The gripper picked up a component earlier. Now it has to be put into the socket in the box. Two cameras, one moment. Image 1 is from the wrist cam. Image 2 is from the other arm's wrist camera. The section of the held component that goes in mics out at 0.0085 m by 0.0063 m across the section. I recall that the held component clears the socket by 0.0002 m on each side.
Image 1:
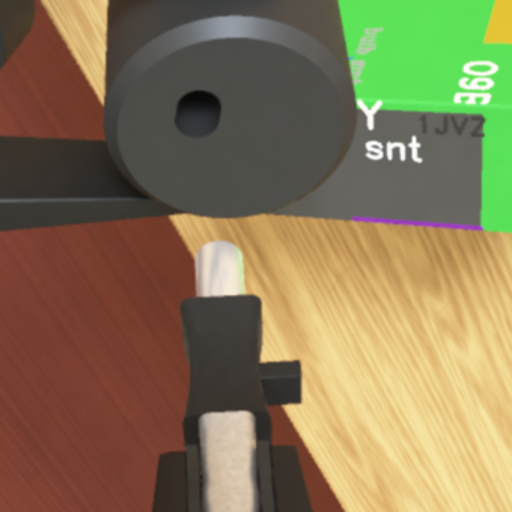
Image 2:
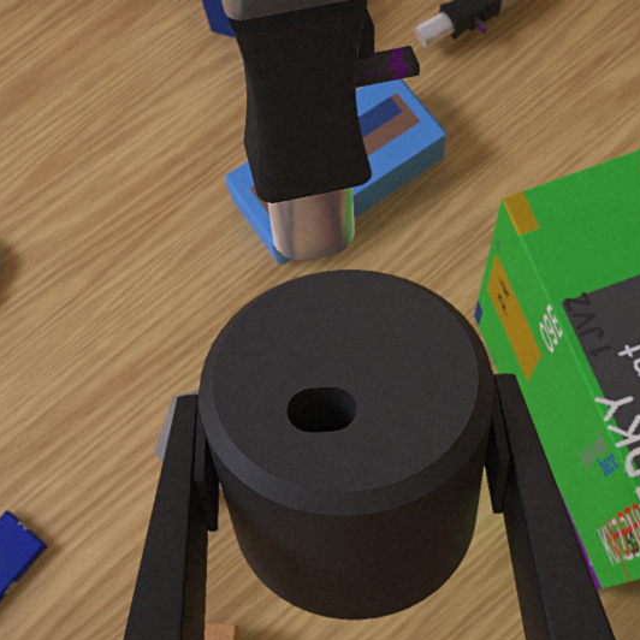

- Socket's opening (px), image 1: (198,114)
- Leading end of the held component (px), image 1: (219,262)
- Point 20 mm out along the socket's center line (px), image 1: (202,205)
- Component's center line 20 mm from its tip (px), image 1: (224,377)
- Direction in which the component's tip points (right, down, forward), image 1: [-0.02, -0.75, 0.66]
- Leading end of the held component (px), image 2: (314,237)
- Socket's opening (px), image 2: (321,409)
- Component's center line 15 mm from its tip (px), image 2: (303,127)
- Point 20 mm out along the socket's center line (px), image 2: (311,312)
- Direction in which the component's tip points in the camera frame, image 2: [0.07, 0.60, 0.80]
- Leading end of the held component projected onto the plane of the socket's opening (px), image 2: (329,395)
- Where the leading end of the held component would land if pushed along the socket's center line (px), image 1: (211,121)
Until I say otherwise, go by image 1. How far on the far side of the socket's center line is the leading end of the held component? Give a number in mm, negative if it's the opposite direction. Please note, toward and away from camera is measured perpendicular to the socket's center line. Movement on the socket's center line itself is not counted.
1
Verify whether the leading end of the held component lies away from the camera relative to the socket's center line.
Yes
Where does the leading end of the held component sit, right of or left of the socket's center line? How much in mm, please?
2 mm right
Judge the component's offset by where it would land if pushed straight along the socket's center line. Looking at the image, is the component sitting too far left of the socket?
No
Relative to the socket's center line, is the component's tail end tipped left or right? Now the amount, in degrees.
0.2 deg left
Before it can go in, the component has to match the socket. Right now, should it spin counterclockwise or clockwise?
clockwise
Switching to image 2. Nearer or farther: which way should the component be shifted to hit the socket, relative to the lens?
Nearer
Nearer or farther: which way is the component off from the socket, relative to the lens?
Farther
